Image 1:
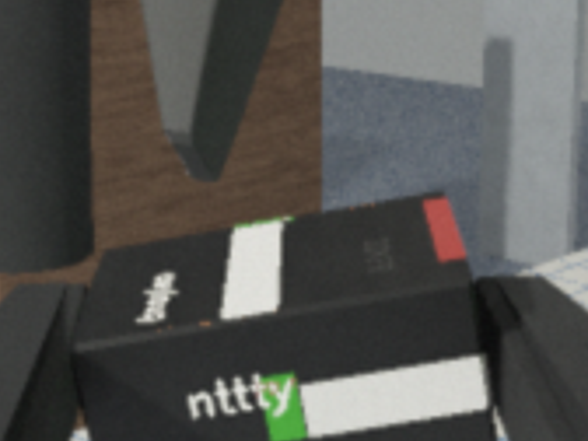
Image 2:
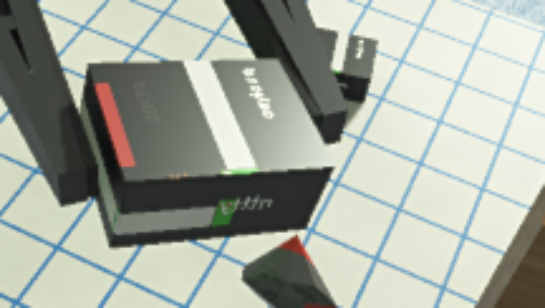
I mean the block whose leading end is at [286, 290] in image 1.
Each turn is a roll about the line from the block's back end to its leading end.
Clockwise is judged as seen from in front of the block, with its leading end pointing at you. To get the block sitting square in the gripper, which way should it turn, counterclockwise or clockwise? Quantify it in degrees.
Counterclockwise, 10.3°

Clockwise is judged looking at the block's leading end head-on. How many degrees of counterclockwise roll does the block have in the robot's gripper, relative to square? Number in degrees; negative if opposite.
-10.3

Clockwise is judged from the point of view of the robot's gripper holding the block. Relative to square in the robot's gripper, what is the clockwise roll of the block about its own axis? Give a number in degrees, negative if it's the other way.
-10.3

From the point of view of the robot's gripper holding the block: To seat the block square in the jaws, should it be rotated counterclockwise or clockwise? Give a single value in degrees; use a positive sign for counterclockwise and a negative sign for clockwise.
-10.3

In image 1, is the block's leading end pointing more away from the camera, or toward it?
Away
